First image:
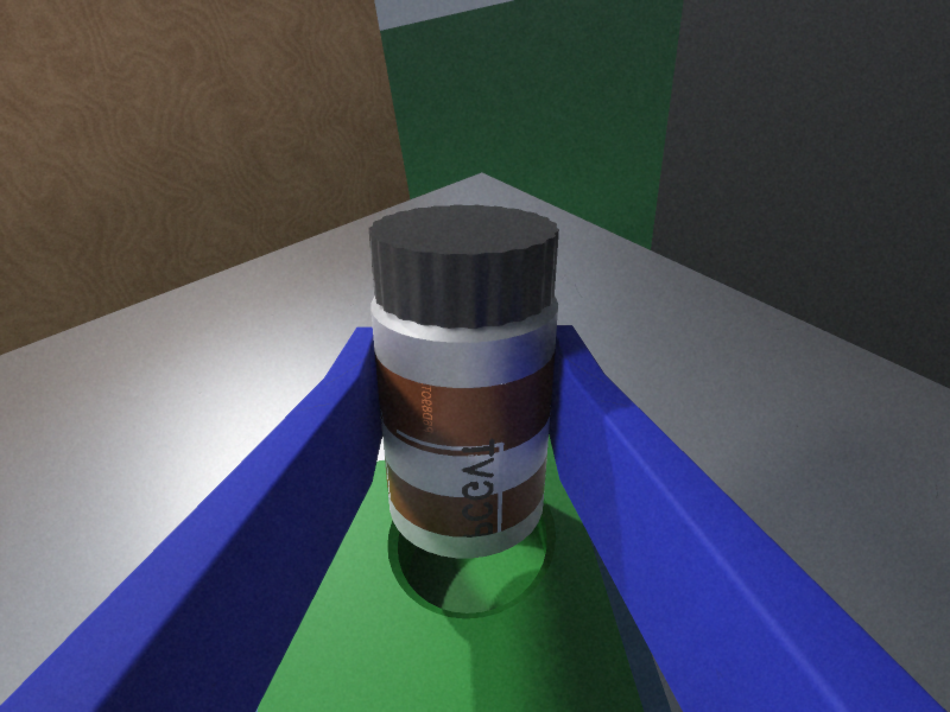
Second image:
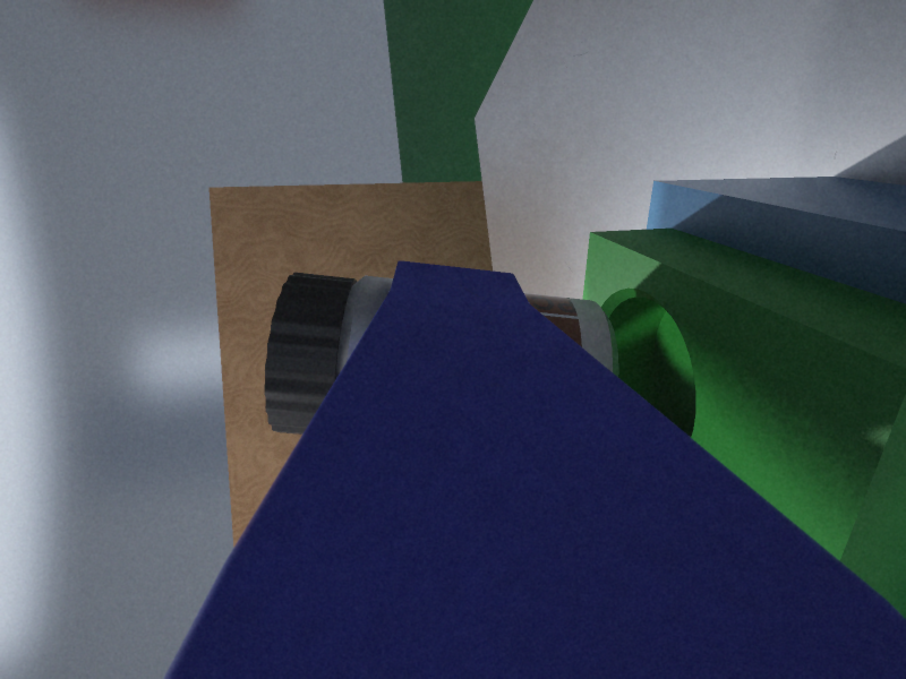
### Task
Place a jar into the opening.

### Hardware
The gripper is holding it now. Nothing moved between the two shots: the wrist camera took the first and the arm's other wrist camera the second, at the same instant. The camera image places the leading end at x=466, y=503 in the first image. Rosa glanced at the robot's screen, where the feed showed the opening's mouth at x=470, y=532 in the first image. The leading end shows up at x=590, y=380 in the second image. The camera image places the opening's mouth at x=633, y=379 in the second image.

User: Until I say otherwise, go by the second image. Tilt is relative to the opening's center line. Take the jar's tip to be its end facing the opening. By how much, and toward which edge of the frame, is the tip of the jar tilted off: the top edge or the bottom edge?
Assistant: 12° toward the bottom edge
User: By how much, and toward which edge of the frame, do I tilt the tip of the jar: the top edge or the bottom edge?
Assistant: 12° toward the top edge
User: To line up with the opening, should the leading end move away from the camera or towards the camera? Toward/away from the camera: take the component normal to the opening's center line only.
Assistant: Towards
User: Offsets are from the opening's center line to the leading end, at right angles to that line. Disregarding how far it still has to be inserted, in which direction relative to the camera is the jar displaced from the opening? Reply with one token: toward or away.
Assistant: away
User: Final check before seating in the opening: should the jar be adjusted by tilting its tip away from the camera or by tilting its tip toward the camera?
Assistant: It should be adjusted by tilting its tip 7° away from the camera.
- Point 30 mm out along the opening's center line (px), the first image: x=456, y=451
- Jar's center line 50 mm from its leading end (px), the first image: x=464, y=298
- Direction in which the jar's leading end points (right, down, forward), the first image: [0.00, 0.89, 0.45]
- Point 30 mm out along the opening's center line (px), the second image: x=501, y=395
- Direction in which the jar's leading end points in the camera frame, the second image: [0.99, 0.10, 0.08]
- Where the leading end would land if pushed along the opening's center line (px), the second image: x=629, y=376
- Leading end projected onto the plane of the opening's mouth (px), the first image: x=470, y=526
